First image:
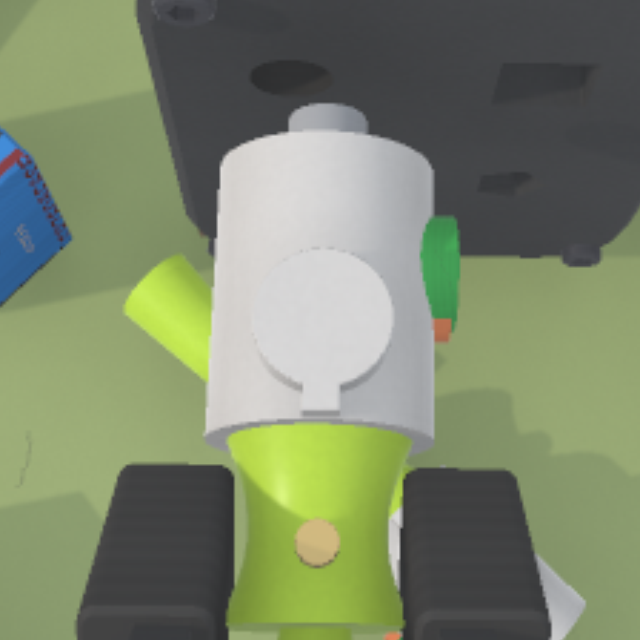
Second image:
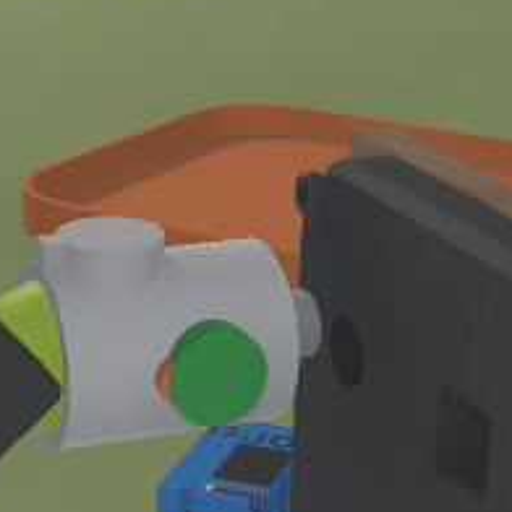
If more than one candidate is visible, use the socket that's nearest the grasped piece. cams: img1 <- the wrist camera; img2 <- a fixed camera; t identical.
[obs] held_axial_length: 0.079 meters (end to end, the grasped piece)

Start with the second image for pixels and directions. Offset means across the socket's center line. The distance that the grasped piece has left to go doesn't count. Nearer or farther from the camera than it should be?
nearer
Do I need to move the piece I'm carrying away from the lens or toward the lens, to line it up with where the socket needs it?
I need to move it away from the lens.
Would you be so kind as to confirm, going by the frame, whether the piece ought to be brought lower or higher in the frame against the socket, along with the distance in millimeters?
Lower, 4.0 mm
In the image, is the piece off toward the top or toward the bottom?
Top
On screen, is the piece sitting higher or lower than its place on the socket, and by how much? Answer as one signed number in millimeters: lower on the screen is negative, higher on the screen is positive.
+4.0 mm
